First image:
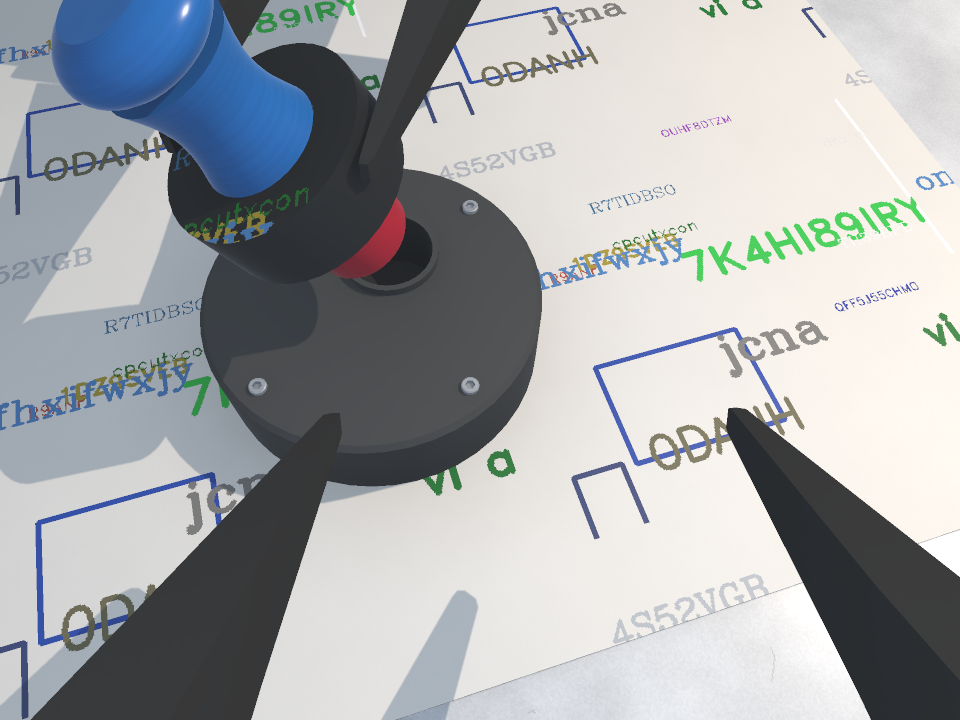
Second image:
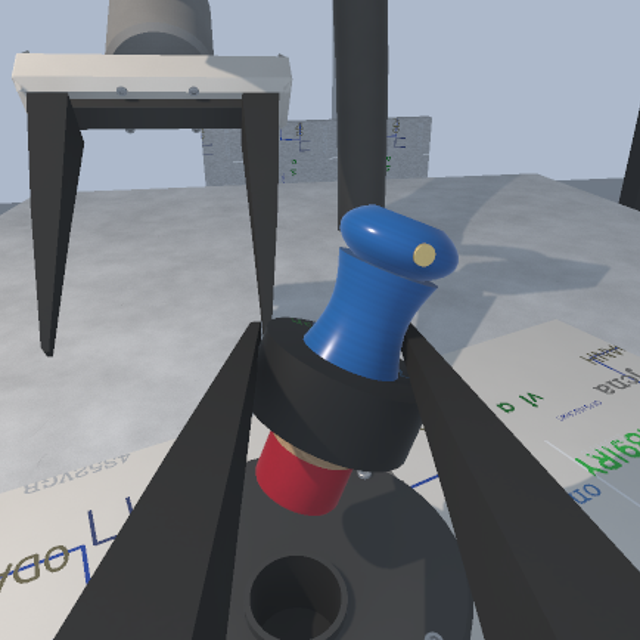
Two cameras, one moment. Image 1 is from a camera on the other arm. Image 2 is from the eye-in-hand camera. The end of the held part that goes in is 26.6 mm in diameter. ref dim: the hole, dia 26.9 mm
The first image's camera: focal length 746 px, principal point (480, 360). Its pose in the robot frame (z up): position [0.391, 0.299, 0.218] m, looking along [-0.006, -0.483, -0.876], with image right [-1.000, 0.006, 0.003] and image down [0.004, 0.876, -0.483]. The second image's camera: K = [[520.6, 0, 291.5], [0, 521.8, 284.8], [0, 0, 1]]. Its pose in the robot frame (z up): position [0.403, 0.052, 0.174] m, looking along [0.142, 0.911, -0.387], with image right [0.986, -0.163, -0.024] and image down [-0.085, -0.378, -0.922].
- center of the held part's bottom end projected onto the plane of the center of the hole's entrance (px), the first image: (375, 290)

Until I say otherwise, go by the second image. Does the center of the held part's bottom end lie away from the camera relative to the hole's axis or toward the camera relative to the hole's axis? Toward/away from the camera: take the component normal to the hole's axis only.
away

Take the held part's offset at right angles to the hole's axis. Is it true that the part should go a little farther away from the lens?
No
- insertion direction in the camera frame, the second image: [0.02, 0.92, 0.39]
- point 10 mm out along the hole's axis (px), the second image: (294, 571)
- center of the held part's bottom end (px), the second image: (295, 486)
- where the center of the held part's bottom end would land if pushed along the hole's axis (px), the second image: (297, 549)

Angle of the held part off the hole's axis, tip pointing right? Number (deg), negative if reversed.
-22

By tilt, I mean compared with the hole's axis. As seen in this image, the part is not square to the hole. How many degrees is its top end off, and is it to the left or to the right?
22 degrees, to the right
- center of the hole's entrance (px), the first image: (389, 249)
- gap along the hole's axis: 26.3 mm
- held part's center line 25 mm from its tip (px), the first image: (309, 186)
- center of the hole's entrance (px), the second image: (295, 595)
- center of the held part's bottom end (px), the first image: (364, 235)

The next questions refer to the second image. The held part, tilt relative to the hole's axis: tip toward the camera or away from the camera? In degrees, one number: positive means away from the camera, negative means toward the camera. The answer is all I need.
-11
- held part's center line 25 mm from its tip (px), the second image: (326, 414)
